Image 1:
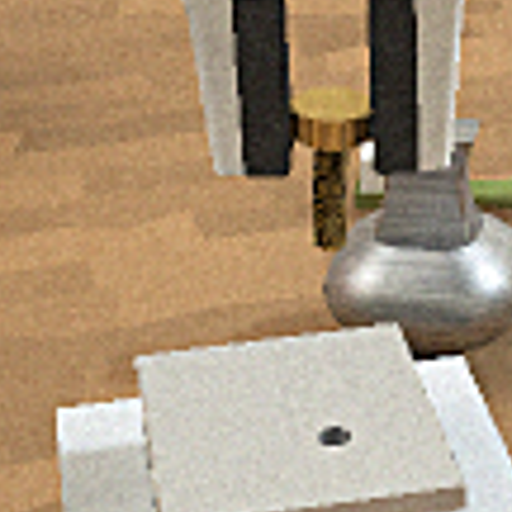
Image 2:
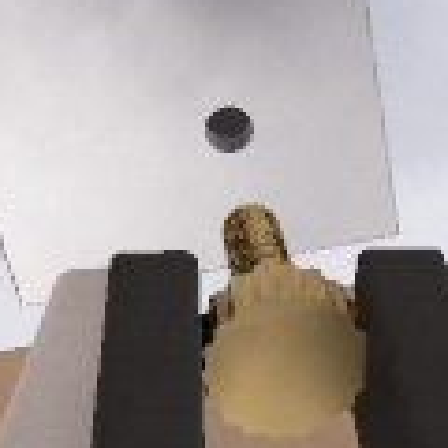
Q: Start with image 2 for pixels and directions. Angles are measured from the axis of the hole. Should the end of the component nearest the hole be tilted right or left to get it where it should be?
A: right

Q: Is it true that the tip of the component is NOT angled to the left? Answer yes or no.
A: no

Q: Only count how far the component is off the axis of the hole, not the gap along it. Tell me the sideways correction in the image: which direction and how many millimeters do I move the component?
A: Left, 1 mm

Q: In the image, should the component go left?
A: Yes

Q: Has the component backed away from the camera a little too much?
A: No

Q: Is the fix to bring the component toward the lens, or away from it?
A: Away from the lens, 3 mm.
